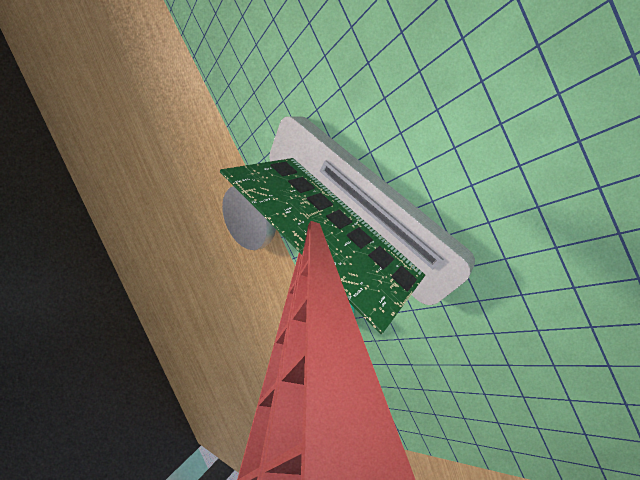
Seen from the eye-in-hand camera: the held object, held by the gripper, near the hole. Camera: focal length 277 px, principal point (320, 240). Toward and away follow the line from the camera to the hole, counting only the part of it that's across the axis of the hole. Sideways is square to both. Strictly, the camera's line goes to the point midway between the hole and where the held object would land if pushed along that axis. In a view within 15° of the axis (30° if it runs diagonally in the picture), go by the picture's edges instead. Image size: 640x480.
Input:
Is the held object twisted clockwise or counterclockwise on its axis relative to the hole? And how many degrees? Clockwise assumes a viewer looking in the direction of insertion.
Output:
0 deg
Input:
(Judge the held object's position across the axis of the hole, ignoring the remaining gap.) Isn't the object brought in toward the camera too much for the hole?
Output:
Yes
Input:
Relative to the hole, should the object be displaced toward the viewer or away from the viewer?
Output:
Away from the viewer
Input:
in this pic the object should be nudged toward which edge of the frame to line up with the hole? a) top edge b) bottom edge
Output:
b
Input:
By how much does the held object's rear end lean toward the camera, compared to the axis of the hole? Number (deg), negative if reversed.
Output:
0
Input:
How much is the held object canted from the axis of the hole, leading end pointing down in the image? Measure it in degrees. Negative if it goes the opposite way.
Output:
0
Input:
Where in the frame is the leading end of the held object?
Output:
(353, 212)
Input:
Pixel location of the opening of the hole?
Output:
(375, 212)
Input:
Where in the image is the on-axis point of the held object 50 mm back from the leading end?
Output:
(292, 242)
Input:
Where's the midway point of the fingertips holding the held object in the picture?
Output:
(311, 228)
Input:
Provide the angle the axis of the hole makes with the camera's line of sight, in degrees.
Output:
30 deg
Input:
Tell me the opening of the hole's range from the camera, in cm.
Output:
19.7 cm
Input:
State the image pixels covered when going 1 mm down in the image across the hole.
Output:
1.4
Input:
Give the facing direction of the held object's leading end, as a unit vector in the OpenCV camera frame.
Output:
[0.59, -0.32, 0.74]
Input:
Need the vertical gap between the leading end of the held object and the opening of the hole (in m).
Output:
0.0436 m
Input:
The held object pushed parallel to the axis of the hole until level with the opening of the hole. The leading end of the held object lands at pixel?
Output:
(386, 195)
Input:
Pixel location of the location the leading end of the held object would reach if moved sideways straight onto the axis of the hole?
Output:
(342, 230)
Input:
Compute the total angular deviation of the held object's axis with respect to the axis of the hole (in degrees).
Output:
0 deg
